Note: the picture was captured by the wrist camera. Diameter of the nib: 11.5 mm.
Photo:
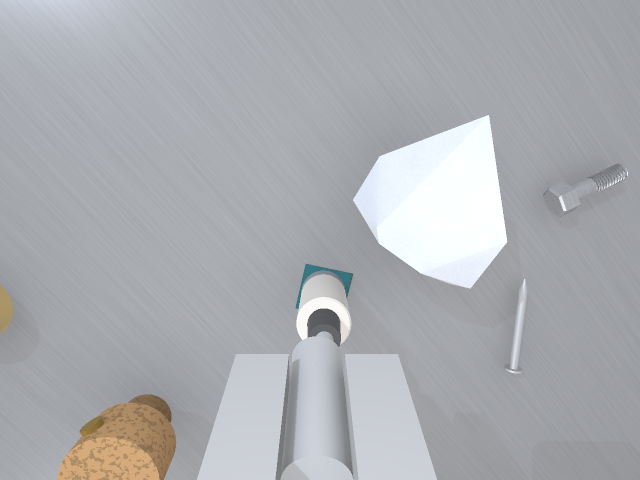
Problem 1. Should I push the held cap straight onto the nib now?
No. Swing the held cap's rear end 12 deg to the near side, pivoting on its leading end. Move the held cap 0.0021 m right. Then push it straight on.

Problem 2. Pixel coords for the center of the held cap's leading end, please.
(316, 356)

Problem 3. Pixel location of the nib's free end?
(324, 353)

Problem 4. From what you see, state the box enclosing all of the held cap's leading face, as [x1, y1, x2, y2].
[292, 335, 341, 377]

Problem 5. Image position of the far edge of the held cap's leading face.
(316, 377)

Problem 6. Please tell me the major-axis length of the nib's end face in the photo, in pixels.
12 px

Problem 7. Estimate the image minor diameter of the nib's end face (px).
11 px

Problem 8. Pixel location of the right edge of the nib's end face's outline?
(330, 353)

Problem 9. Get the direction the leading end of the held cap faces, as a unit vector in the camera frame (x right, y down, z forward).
[0.00, -0.35, 0.94]

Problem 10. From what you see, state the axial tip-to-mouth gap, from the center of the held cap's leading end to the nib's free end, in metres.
0.0031 m

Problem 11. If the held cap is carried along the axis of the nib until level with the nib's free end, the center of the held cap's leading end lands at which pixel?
(317, 352)

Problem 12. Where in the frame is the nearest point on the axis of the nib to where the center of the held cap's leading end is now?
(324, 357)

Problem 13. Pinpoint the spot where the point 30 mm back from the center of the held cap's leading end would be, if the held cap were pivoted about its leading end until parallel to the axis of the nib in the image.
(315, 417)

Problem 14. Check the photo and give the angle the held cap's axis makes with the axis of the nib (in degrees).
12 deg
